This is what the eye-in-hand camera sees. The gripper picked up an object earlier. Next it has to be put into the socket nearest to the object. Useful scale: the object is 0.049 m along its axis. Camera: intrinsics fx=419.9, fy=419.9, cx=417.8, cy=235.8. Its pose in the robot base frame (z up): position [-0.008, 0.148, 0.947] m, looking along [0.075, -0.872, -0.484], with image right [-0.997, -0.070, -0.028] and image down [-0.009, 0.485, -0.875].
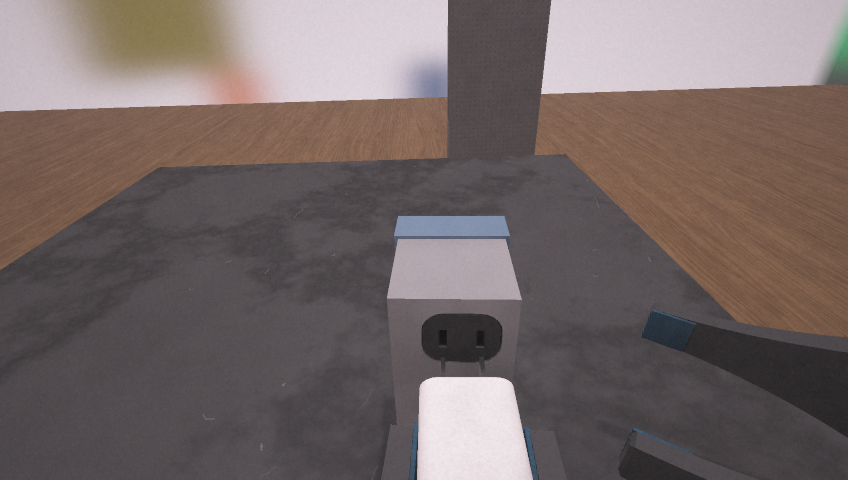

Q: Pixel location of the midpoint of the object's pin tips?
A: (461, 363)

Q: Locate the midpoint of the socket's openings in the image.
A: (461, 338)

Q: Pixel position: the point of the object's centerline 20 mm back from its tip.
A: (466, 415)

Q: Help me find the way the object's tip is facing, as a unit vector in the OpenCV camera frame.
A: [0.02, -0.50, 0.87]

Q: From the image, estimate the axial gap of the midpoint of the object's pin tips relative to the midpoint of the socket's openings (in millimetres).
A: 4.7

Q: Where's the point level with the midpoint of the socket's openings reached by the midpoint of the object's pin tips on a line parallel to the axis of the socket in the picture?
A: (461, 352)

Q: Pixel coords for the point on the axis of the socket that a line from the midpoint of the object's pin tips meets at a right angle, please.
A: (462, 349)

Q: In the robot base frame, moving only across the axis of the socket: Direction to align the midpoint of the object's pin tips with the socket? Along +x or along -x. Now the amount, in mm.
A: 0.1 mm +x

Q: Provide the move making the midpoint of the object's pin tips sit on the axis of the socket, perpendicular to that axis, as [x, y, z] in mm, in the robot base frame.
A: [0.1, 0.0, 6.4]

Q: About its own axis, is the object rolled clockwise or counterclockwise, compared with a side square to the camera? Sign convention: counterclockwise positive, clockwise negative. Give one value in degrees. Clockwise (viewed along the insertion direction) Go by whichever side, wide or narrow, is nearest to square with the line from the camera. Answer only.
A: -5

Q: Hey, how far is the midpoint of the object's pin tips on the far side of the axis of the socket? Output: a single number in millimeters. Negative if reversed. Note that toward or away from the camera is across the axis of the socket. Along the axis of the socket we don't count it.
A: 6.4

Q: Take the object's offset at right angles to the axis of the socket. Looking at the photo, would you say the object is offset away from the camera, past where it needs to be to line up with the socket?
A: Yes

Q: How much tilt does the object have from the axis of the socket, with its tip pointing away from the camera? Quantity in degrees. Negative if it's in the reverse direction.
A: -1

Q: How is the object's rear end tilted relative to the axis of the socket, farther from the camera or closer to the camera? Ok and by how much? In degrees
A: 1° farther

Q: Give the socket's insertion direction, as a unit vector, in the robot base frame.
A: [0.02, -1.00, 0.00]

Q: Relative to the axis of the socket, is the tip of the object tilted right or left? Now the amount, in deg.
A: 1° left

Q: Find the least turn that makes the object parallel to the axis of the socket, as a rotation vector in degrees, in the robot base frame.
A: [1, 0, -1]

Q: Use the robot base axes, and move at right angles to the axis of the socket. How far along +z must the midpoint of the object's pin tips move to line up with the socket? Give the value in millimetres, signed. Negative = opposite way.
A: 6.4
